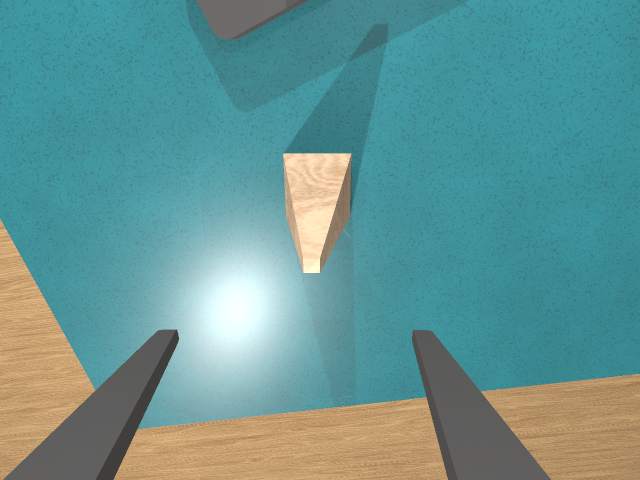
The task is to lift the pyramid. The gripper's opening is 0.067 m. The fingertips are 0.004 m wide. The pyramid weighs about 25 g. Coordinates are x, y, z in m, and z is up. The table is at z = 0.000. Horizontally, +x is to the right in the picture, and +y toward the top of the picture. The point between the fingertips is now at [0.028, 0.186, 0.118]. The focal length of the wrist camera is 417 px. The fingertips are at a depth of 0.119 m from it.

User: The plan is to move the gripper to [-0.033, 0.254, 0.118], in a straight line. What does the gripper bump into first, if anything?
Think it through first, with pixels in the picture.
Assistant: Path of the gripper's tip: [294, 334] to [4, 81]
Height above the table: 0.118 m to 0.118 m
Nothing is in the way.
Answer: Nothing

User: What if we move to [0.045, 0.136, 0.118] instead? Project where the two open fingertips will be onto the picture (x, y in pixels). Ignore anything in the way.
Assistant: [250, 452] and [448, 454]

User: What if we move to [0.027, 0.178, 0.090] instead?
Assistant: [204, 302] and [392, 302]

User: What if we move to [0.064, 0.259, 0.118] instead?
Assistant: [299, 58] and [625, 54]

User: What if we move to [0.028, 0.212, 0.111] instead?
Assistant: [172, 244] and [416, 244]

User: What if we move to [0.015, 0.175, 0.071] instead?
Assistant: [189, 281] and [357, 281]

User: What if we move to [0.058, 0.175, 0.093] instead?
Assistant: [290, 316] and [483, 317]

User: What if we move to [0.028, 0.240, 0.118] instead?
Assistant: [143, 149] and [435, 147]
